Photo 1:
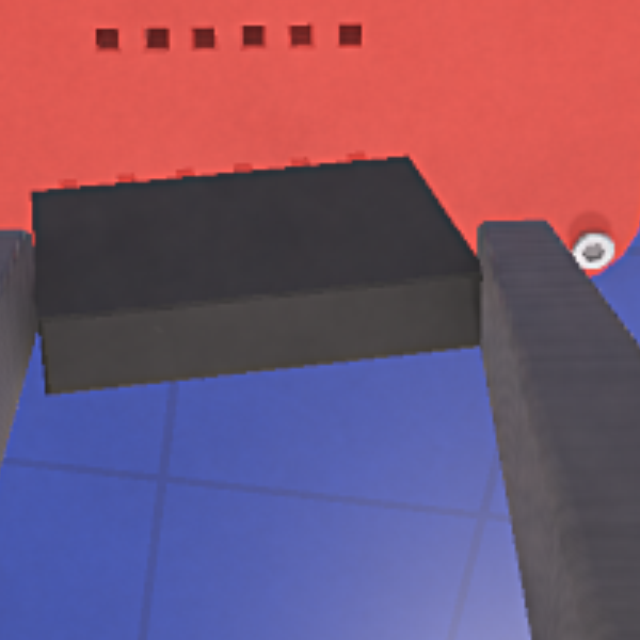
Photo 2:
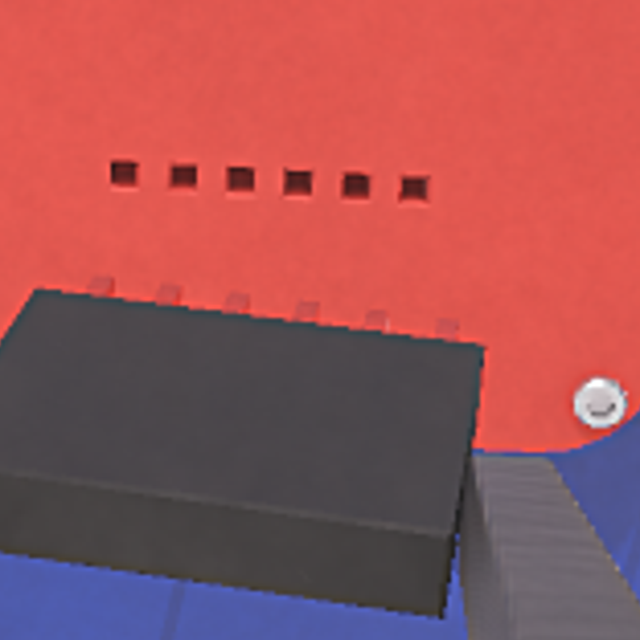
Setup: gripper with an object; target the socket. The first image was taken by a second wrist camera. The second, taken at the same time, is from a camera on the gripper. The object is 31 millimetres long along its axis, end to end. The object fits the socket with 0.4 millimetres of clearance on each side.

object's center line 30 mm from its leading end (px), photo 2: (184, 529)
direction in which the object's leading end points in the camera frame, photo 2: [0.18, -0.37, 0.91]
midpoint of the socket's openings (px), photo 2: (270, 183)
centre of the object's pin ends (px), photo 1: (213, 174)
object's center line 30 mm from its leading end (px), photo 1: (266, 327)
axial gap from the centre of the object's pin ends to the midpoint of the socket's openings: 30.2 mm
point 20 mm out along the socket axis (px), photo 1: (219, 122)
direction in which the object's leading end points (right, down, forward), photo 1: [-0.17, -0.39, 0.91]
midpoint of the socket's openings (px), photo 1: (228, 37)
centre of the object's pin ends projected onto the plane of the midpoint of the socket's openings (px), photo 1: (228, 37)
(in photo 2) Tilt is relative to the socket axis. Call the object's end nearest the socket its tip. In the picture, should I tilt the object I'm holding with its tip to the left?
Yes
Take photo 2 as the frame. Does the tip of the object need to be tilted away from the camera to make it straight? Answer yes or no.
yes
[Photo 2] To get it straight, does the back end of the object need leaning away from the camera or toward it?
Toward the camera
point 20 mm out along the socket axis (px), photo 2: (272, 259)
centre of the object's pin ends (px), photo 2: (273, 306)
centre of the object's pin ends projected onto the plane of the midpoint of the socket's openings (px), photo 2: (270, 182)
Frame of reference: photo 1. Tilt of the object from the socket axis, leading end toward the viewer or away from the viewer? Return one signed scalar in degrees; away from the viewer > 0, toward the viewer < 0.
8
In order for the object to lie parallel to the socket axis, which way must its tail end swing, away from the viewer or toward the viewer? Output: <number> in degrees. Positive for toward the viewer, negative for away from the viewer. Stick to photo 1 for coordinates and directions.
-8
